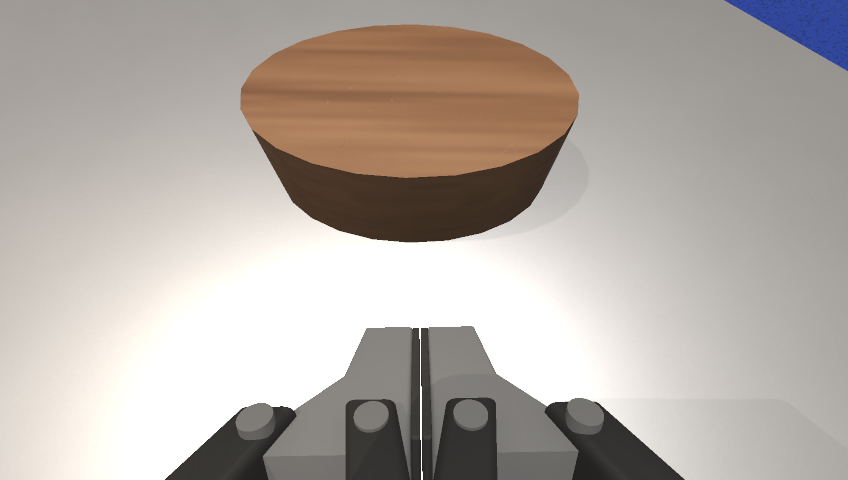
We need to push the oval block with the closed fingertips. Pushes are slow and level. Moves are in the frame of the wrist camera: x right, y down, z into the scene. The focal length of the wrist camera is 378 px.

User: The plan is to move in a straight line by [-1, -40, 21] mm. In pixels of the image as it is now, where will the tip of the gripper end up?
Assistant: [416, 173]

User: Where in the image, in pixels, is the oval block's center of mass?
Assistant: [411, 135]

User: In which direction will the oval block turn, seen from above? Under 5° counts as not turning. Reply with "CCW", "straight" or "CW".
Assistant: straight

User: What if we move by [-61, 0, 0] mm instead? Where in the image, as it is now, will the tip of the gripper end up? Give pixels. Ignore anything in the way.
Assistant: [114, 359]

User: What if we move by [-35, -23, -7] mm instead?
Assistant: [225, 245]
